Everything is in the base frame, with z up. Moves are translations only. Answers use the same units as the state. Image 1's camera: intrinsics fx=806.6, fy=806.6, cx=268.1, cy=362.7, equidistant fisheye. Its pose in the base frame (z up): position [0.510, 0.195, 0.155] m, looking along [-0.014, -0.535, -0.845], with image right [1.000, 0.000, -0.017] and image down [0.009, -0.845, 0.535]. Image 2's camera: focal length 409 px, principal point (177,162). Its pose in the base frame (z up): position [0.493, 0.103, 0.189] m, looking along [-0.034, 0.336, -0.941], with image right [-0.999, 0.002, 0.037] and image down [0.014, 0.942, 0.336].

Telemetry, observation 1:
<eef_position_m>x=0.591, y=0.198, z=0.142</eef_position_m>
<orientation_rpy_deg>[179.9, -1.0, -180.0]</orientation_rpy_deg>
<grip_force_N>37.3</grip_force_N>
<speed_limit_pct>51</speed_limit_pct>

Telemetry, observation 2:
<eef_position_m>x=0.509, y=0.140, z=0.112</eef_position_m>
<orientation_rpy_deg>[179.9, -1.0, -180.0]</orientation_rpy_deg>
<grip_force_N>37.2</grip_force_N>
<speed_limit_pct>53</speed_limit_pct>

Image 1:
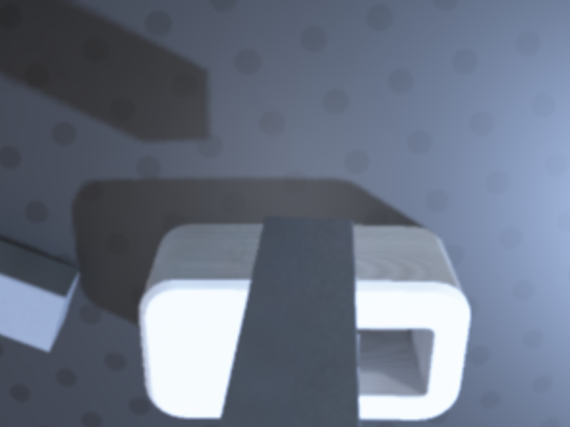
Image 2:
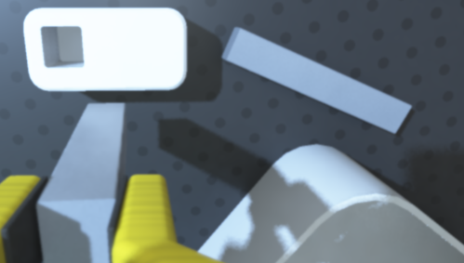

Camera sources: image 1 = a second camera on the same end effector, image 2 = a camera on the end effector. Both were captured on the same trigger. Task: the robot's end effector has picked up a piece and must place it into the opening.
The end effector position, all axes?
x=0.509, y=0.140, z=0.112
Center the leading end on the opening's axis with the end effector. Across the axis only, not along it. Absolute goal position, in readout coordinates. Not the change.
x=0.526, y=0.114, z=0.112
